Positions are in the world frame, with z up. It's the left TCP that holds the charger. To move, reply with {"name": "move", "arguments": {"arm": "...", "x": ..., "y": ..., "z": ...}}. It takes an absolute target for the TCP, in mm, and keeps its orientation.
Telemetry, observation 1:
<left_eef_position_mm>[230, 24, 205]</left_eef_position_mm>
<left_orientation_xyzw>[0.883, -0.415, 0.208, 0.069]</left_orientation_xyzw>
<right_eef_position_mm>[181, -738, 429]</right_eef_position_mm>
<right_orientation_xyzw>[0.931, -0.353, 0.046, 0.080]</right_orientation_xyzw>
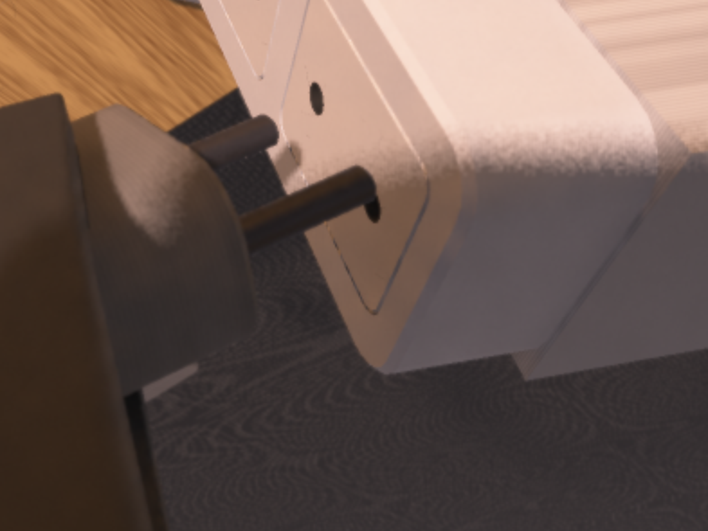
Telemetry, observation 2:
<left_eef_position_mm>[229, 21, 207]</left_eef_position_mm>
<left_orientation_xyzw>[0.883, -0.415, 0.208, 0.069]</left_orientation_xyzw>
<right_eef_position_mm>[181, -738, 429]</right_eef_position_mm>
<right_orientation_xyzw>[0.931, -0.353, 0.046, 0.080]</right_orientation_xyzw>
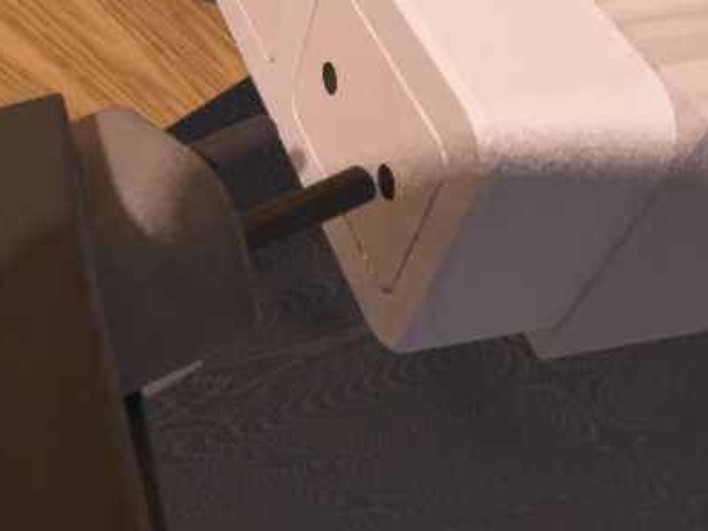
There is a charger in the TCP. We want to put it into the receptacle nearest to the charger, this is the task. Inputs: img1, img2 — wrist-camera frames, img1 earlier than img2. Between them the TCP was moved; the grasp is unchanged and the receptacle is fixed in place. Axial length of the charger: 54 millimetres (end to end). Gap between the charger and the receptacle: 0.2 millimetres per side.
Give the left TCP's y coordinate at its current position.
21
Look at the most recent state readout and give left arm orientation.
[0.883, -0.415, 0.208, 0.069]
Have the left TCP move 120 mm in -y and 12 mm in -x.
{"name": "move", "arguments": {"arm": "left", "x": 217, "y": -99, "z": 207}}
